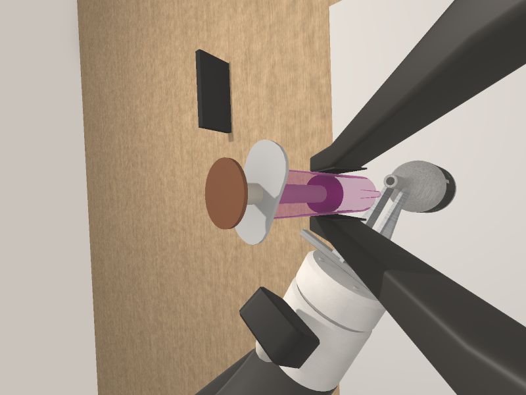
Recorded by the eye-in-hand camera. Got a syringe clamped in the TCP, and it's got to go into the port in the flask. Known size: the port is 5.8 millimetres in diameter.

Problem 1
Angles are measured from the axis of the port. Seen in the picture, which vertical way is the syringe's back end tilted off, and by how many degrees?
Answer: Down, 3°
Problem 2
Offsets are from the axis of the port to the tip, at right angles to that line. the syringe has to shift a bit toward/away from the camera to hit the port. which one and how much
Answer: away, 2.4 mm
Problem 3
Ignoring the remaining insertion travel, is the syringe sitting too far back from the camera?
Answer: No.
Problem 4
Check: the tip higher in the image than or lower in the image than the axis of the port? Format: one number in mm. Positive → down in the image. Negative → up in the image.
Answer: 9.9
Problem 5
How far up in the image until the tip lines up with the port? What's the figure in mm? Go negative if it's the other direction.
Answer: 9.9
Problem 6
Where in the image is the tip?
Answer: (378, 194)
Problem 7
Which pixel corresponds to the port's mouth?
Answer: (390, 181)
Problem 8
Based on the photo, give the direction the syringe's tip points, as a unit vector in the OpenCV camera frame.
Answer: [0.75, -0.01, 0.66]
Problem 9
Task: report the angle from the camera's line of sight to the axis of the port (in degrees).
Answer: 23°
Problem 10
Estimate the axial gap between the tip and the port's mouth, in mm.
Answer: 18.8 mm
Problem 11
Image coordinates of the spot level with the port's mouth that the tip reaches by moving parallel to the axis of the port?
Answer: (390, 195)
